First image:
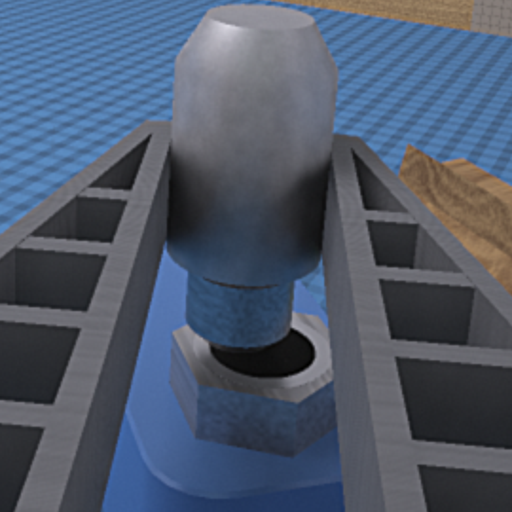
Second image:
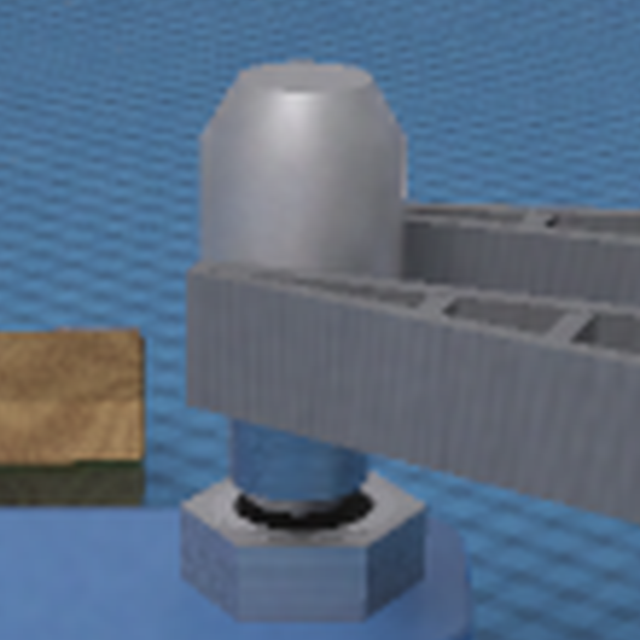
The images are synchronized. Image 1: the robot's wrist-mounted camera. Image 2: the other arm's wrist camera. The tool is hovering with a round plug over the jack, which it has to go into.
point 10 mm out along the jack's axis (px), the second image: (305, 423)
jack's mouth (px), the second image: (304, 505)
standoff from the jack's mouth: 2.8 mm
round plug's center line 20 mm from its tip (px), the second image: (301, 327)
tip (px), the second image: (298, 495)
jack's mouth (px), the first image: (262, 348)
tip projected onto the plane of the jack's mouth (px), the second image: (298, 518)
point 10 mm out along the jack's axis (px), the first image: (267, 289)
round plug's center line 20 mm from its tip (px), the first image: (246, 210)

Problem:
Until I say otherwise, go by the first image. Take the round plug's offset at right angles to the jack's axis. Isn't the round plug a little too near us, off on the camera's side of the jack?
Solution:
Yes

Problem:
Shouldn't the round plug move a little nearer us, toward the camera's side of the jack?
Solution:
No
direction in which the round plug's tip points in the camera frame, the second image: [-0.04, 0.98, 0.19]
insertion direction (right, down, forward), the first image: [-0.05, 0.96, 0.27]
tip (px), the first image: (237, 332)
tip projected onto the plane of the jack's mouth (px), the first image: (235, 348)

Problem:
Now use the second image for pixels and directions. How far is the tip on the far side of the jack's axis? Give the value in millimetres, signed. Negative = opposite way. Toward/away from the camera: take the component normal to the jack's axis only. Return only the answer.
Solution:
-4.0

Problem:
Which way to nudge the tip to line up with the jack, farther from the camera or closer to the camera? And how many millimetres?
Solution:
4.0 mm farther
